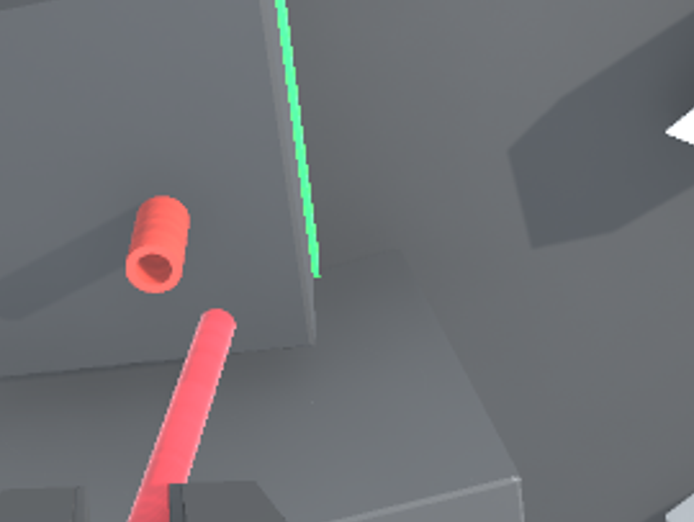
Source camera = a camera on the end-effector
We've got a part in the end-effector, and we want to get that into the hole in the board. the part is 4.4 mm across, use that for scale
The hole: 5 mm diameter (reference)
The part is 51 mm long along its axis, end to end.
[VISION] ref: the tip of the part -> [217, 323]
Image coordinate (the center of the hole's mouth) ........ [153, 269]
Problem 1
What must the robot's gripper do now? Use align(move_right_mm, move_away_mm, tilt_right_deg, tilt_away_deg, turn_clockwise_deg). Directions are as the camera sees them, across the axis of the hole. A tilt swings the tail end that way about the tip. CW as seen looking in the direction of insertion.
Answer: align(-9.2, 1.0, 8, -2, 0)
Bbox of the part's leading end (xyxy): [200, 309, 235, 337]
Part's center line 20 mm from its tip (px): [181, 429]
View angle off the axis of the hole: 34°
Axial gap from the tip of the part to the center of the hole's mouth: 11.7 mm
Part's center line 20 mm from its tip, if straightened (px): [207, 430]
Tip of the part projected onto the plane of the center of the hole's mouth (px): [222, 272]
